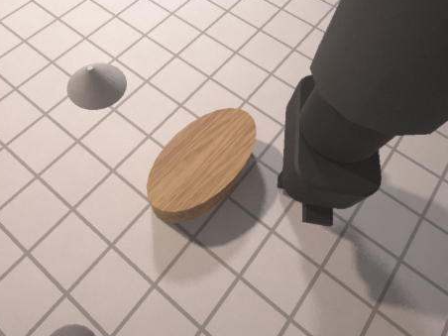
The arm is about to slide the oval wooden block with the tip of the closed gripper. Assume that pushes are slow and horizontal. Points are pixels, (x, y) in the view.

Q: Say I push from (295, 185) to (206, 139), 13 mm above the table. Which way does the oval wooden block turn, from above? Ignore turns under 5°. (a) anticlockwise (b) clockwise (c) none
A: a

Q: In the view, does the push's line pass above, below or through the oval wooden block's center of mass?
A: Above it

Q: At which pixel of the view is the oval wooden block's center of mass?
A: (203, 164)

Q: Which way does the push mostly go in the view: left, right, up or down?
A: left
